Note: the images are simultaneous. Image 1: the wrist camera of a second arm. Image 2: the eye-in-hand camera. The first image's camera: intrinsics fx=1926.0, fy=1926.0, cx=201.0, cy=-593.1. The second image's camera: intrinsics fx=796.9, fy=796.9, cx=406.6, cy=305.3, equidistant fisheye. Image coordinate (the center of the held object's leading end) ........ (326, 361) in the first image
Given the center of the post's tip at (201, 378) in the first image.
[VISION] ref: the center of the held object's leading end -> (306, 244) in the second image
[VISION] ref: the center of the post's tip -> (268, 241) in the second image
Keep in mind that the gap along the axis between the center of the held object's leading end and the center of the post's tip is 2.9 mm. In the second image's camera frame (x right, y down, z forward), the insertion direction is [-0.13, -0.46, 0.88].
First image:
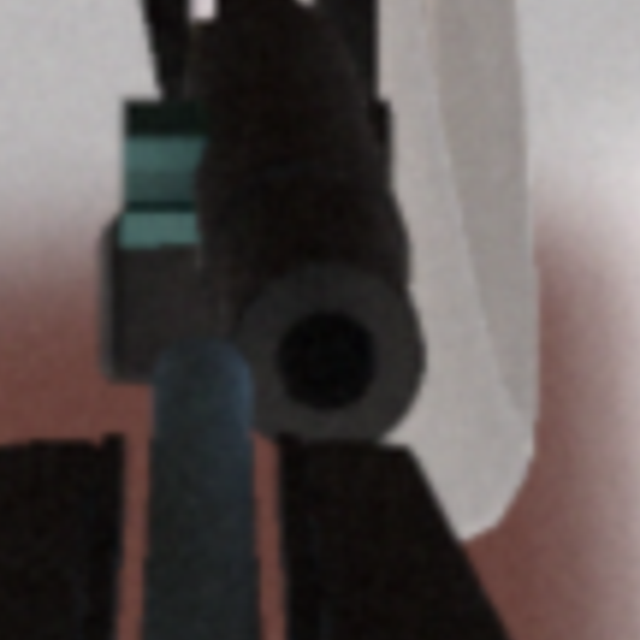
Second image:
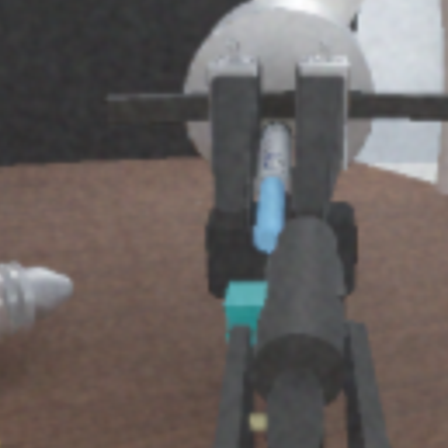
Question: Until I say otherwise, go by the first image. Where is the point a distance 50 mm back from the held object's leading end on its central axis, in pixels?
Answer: (268, 81)
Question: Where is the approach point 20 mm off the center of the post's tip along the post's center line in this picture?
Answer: (201, 244)
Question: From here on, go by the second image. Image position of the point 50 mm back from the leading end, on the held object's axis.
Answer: (298, 371)
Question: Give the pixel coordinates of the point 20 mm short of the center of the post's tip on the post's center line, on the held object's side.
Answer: (265, 280)
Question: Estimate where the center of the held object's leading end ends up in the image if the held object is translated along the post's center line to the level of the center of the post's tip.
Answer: (306, 239)
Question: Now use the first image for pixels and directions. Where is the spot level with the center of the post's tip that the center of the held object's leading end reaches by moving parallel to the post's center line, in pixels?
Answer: (329, 383)
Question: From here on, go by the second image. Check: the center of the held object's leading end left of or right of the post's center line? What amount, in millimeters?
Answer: Right, 8.3 mm
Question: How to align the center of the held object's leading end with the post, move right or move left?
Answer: Left
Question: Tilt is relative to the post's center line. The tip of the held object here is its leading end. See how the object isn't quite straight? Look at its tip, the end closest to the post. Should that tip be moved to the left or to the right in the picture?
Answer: Left
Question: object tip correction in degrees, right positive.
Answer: -2
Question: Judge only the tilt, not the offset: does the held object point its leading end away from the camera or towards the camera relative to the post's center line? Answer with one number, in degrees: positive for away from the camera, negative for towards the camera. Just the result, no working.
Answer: -1
